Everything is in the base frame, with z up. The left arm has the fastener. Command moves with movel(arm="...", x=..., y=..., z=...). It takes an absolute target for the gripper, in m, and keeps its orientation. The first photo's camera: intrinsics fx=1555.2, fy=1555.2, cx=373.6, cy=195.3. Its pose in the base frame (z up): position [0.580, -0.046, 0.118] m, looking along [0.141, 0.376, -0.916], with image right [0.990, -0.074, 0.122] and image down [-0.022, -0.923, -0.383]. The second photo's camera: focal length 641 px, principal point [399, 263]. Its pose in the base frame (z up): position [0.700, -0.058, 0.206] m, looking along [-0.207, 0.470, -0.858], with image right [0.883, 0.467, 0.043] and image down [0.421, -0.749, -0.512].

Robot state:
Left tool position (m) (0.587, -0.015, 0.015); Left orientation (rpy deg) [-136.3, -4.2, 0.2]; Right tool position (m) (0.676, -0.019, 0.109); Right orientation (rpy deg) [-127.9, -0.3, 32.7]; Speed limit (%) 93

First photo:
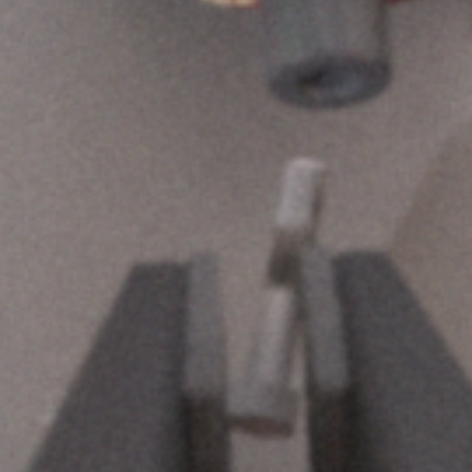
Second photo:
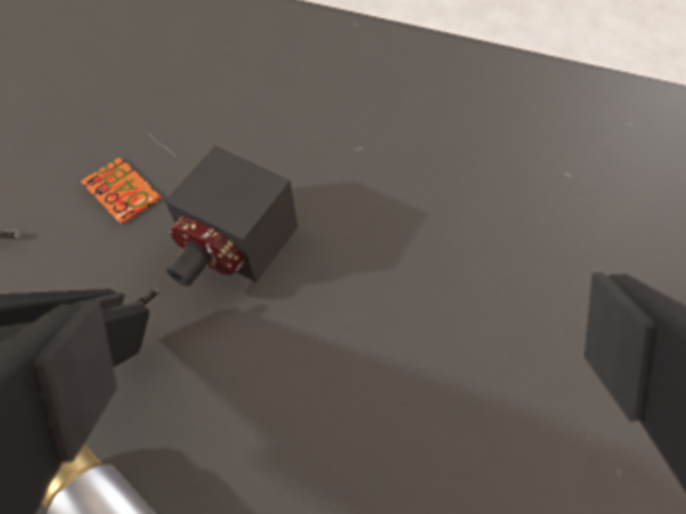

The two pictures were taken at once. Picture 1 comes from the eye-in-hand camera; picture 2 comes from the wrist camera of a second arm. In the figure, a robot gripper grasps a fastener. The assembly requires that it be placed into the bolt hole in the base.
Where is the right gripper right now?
(0.676, -0.019, 0.109)
